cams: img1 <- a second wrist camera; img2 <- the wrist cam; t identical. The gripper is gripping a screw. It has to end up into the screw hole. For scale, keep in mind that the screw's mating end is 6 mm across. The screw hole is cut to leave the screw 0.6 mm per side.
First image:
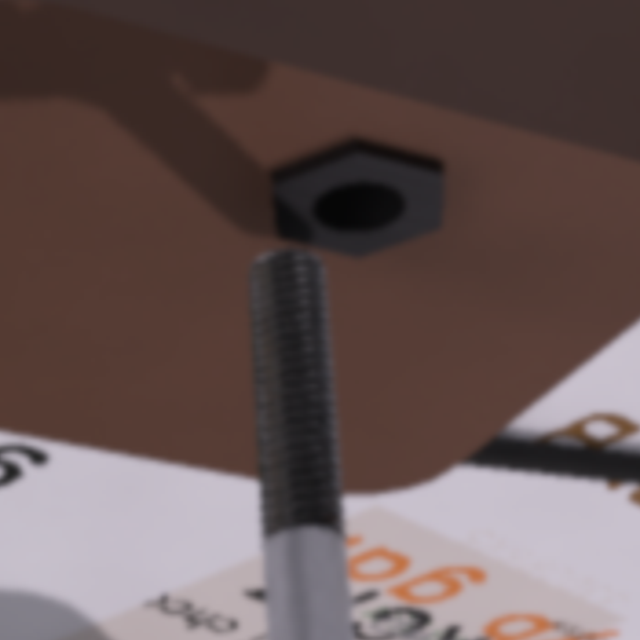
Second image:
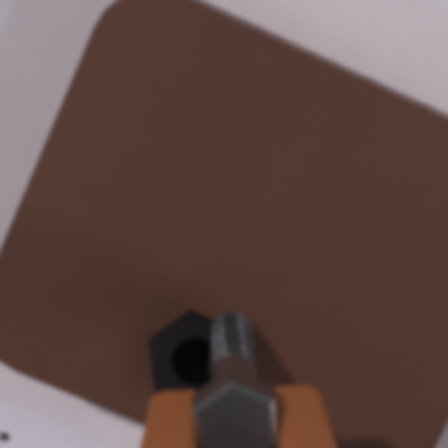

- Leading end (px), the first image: [286, 266]
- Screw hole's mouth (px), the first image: [359, 207]
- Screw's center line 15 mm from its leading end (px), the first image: [298, 449]
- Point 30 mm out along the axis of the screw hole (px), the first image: [395, 599]
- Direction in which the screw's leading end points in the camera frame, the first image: [-0.05, -0.74, 0.67]
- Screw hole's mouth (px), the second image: [195, 361]
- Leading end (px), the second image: [232, 331]
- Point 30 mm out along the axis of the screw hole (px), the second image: [191, 425]
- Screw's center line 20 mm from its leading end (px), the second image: [233, 370]
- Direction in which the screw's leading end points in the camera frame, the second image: [-0.06, -0.24, 0.97]
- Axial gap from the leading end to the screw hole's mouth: 2.0 mm
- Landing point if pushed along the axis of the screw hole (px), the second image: [232, 327]
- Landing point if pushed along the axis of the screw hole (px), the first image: [285, 243]
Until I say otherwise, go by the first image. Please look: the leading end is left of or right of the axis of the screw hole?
Left
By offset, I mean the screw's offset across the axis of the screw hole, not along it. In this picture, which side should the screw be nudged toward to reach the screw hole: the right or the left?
It should be nudged toward the right.
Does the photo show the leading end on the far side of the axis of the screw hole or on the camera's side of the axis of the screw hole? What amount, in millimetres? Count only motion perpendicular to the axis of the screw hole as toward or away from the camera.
4.3 mm to the far side
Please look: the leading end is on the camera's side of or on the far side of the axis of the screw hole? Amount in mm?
4.3 mm to the far side
